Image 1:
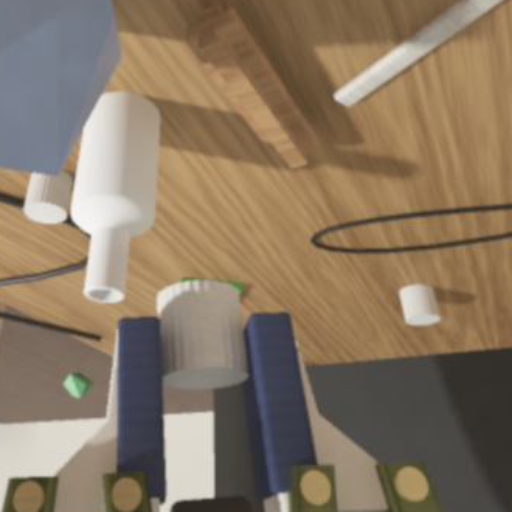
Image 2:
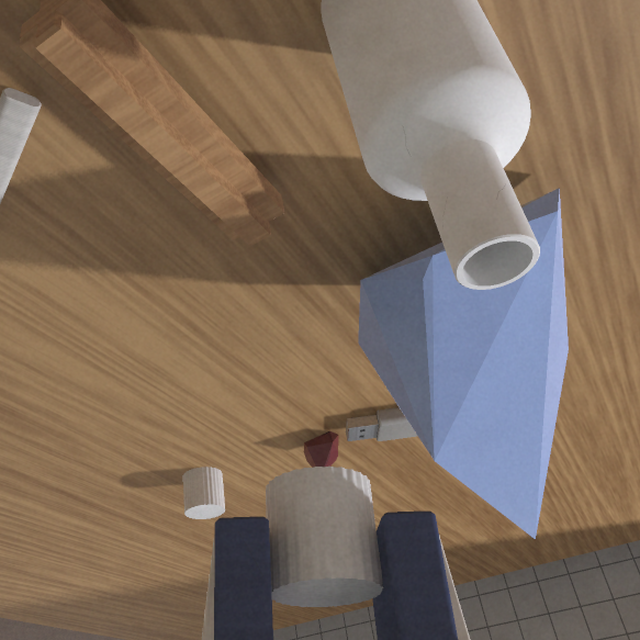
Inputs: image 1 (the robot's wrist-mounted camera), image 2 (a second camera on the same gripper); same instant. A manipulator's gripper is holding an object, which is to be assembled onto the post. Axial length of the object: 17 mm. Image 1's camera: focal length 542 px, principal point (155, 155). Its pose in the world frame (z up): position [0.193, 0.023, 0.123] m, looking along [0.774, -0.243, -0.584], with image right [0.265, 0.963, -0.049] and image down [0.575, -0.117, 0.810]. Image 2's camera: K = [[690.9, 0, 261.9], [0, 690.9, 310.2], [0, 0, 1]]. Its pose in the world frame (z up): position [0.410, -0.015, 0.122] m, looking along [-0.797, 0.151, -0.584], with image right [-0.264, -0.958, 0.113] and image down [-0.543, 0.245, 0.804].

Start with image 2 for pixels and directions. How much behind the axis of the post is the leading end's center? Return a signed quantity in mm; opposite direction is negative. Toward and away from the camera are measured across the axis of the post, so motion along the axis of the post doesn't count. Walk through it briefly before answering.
Image 2: leading end at (317, 487), post at (497, 264)
Image 1: leading end at (197, 296), post at (104, 295)
Let g be the gap along the axis, d the offset away from image 2's camera, and s the offset to the right in image 2
s ≈ -33.6 mm
In image 2 it looks 23.5 mm out along the axis: 0.82 g + 0.55 d + 0.12 s = 23.5
In image 1 it looks -1.5 mm out along the axis: 0.93 g - 0.33 d + 0.14 s = -1.5
Solving: g = 13.9 mm, d = 29.4 mm
Final answer: 29.4

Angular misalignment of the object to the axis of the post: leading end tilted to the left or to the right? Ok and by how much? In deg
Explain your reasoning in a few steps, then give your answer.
Leading end at (317, 487)
10 mm back along its center line: (322, 549)
If it were straight, that would be at (327, 548)
The difference has a component of 5.0 px to the left
At about 6.35 px/mm, that's 5.0 / 6.35 = 0.8 mm
Its rear end leans asin(0.8 / 10) = 5° that way, so its leading end points to the right
Final answer: 5° right

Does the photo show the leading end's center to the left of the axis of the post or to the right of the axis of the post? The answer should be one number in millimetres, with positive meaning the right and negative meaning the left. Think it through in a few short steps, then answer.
Leading end at (317, 487), post at (497, 264)
Gap along the axis ≈ 13.6 mm
Pushed straight on, it lands at (305, 413)
Its miss has a component of 219.7 px to the left
Scale that way ≈ 6.54 px/mm
Offset = 219.7 / 6.54 = 33.6 mm
Final answer: -33.6

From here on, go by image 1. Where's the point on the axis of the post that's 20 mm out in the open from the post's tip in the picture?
(96, 368)

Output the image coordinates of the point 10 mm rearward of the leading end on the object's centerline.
(201, 344)

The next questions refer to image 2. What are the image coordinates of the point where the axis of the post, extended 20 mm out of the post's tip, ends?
(550, 394)

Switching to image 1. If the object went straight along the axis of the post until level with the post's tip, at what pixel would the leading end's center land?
(198, 238)
